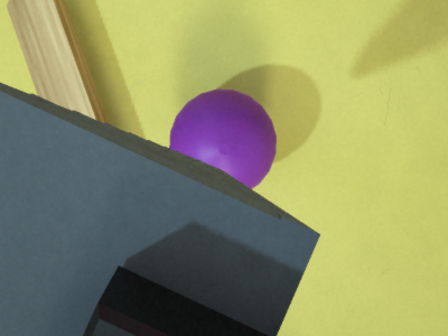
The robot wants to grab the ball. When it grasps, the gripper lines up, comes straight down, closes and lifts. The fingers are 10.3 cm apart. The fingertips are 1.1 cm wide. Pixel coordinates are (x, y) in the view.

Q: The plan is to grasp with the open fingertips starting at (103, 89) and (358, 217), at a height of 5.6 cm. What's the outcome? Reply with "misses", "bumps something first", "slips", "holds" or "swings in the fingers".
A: misses
